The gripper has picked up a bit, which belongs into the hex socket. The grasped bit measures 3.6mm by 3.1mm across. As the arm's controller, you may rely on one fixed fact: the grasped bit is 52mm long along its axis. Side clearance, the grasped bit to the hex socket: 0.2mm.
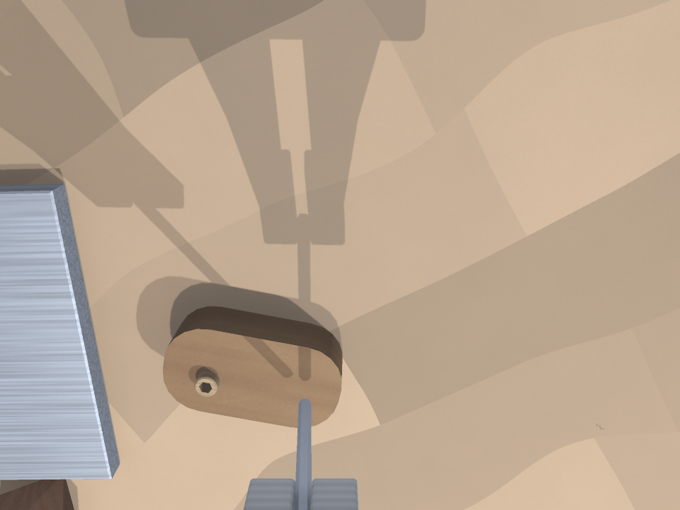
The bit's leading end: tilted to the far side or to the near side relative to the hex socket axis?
far side
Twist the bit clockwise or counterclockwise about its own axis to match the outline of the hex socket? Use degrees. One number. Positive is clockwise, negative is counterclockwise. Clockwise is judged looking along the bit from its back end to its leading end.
11.2
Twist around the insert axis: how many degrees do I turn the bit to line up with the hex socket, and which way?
11.2°, clockwise
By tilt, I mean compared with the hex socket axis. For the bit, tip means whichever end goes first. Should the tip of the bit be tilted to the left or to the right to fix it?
The tip should be tilted to the right.
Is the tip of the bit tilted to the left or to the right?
The tip is tilted to the left.
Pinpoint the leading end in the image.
[304, 403]
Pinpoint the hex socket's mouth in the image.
[205, 387]
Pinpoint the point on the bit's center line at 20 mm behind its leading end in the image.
[304, 439]
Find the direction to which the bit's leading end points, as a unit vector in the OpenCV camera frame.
[-0.05, -0.21, 0.98]
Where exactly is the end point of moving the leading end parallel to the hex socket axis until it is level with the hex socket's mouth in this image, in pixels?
[306, 395]
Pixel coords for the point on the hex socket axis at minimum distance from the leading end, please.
[202, 395]
